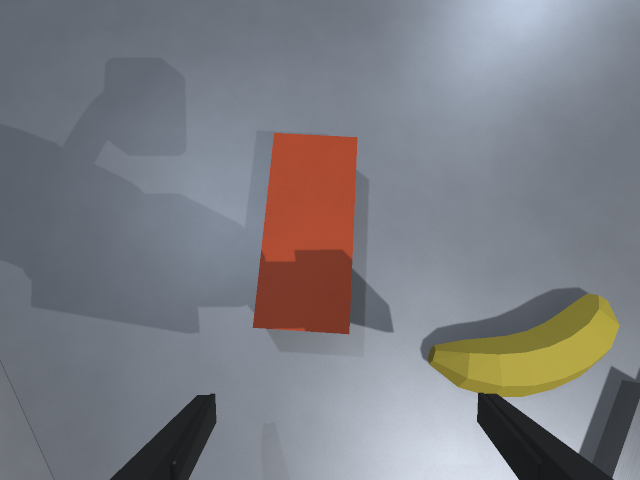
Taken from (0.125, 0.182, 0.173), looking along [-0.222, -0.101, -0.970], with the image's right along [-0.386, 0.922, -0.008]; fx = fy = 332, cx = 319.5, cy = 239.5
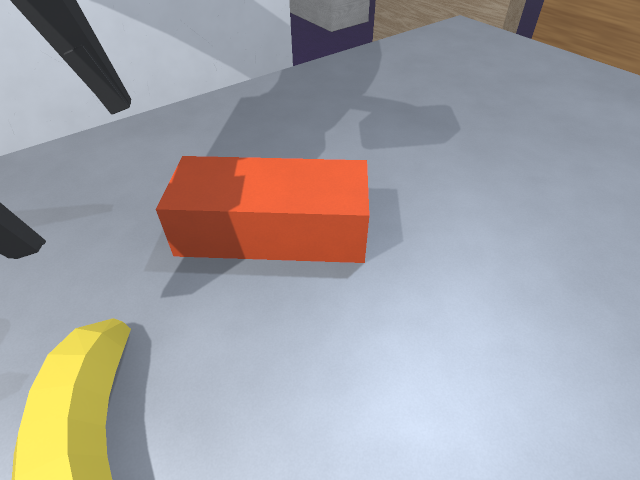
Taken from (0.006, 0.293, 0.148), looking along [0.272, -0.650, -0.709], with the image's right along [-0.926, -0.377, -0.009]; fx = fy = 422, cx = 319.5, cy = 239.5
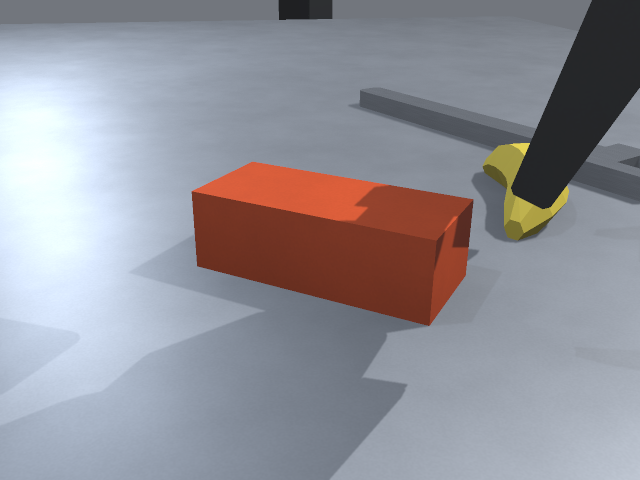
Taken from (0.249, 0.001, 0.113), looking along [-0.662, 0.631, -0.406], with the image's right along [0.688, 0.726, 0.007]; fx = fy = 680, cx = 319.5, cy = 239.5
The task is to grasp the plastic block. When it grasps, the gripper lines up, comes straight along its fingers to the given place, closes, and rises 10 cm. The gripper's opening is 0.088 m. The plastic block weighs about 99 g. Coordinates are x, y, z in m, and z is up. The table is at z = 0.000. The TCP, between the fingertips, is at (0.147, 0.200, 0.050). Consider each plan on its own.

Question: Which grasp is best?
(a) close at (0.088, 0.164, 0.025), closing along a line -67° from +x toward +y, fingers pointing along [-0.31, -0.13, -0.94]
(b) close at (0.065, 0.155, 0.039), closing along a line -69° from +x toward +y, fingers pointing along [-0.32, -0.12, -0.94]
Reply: (a)

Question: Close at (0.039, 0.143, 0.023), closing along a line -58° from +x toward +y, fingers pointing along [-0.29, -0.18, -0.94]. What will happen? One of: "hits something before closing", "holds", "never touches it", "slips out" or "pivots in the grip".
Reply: slips out

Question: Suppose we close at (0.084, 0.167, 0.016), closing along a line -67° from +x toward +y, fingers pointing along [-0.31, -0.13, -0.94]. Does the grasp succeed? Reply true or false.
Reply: true

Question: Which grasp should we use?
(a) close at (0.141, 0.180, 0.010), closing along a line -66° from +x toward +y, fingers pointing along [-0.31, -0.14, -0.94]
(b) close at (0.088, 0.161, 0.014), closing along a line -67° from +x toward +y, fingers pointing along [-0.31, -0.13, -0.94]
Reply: (b)

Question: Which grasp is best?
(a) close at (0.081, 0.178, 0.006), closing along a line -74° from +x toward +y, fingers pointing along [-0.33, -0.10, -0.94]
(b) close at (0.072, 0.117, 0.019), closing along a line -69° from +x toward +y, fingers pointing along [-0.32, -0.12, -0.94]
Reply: (a)
